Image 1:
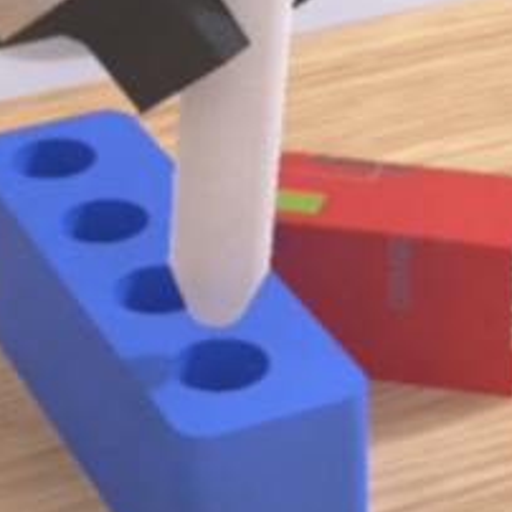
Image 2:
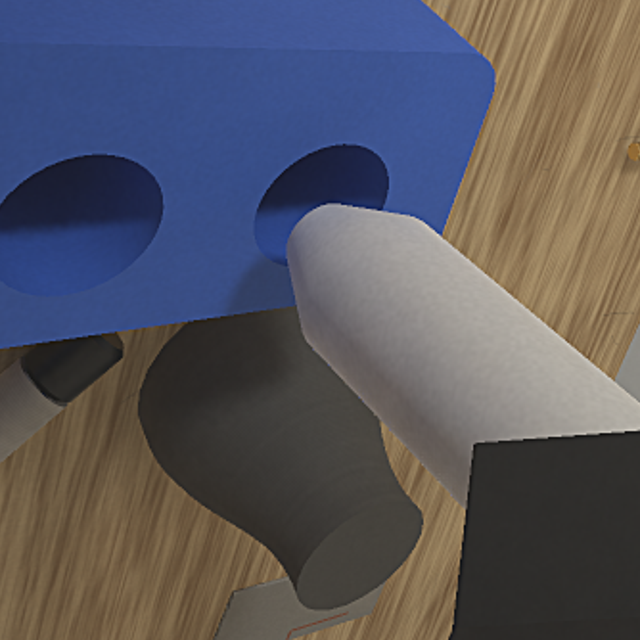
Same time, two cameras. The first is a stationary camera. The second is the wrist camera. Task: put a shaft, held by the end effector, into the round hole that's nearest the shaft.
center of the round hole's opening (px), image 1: x=220, y=364
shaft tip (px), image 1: x=215, y=312
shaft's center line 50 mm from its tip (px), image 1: x=233, y=68
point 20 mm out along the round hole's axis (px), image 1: x=215, y=271
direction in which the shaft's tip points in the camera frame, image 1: [-0.10, 0.80, 0.59]
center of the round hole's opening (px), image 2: x=323, y=206
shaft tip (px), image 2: x=321, y=238
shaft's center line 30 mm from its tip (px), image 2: x=475, y=383
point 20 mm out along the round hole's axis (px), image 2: x=402, y=305
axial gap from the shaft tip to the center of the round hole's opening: 8 mm
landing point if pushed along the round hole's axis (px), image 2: x=291, y=199
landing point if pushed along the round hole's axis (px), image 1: x=217, y=349
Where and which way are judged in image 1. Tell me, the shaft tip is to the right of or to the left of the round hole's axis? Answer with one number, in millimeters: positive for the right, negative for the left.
0
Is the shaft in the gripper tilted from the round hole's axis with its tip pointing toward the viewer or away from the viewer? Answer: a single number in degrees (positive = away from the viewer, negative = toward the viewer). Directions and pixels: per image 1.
+1
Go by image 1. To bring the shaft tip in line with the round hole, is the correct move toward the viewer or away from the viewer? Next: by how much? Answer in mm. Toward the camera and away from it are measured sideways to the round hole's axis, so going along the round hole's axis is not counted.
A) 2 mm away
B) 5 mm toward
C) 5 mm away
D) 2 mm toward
B
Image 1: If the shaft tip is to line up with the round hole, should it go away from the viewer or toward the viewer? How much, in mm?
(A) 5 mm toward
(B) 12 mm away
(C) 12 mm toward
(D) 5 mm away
A
